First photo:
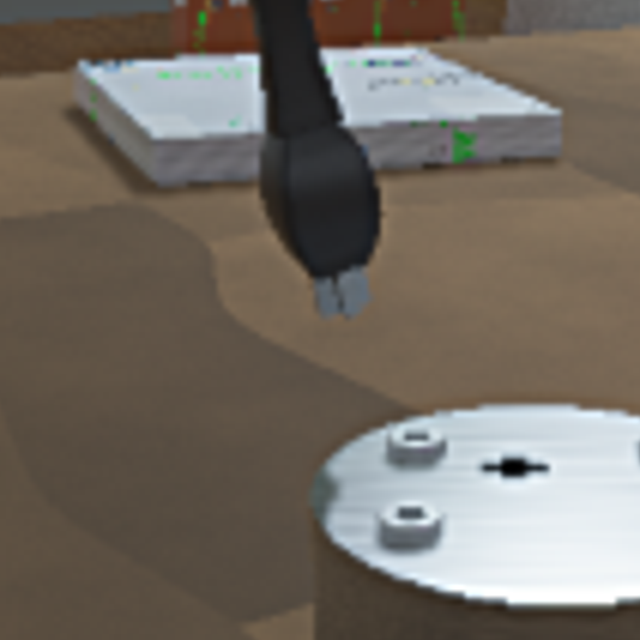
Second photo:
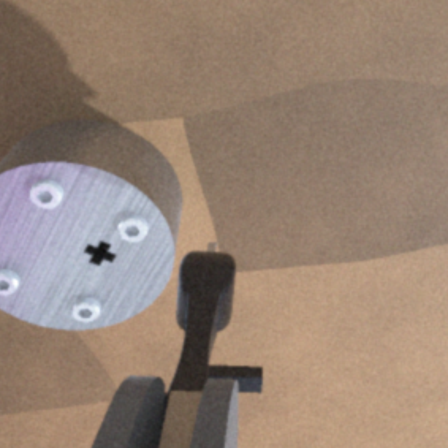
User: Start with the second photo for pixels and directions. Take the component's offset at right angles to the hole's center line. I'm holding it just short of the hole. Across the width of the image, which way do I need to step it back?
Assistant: To the left.
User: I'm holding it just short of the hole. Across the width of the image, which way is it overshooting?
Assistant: To the right.
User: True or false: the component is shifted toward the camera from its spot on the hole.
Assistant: True
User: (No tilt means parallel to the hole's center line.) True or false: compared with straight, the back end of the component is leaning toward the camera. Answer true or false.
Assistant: true
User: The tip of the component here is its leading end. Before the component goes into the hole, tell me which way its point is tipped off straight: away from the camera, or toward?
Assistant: Away
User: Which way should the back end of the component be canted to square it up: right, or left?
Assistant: It should be canted right.
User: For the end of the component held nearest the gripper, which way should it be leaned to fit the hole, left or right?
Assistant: right
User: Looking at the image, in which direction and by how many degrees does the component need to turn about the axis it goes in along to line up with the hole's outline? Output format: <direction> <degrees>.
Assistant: clockwise 24.2
